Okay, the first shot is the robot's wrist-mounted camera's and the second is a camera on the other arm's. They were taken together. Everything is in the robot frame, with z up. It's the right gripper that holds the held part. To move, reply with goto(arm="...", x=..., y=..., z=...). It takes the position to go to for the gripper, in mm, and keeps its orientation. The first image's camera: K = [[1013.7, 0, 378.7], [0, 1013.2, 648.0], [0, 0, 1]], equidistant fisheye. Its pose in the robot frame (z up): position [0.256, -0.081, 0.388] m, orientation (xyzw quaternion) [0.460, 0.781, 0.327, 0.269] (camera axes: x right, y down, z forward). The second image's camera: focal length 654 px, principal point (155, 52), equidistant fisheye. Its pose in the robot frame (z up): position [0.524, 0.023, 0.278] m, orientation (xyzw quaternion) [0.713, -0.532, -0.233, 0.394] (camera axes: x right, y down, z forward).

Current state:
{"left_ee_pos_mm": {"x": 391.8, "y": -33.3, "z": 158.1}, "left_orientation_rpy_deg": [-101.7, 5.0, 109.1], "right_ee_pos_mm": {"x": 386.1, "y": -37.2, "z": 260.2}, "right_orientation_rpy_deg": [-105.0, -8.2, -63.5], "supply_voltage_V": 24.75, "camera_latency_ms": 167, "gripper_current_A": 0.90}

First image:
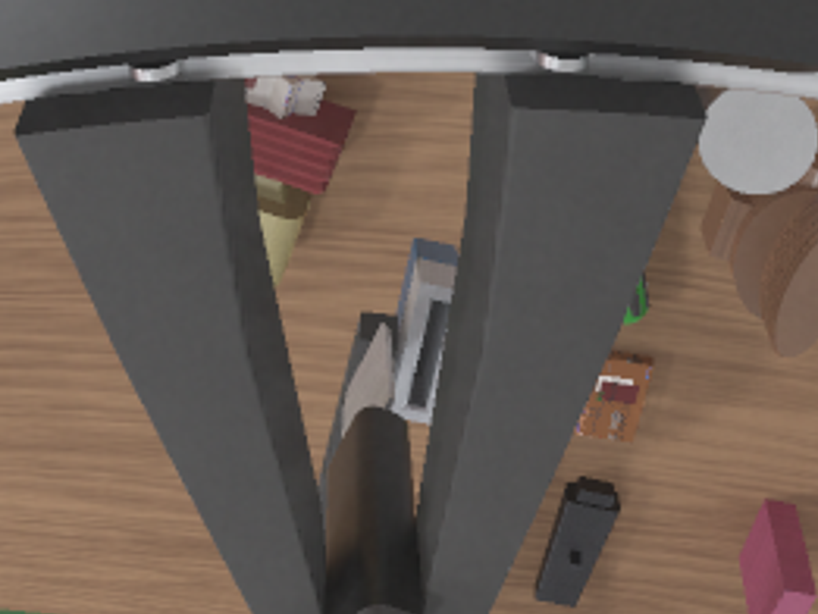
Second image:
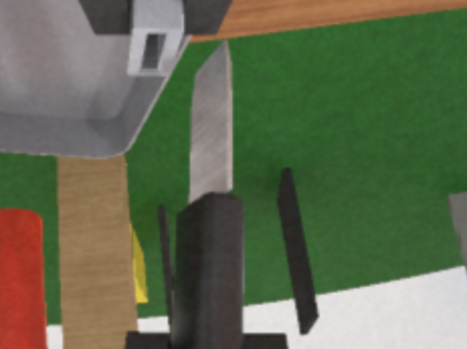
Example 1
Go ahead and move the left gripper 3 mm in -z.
goto(arm="left", x=391.8, y=-33.3, z=155.1)
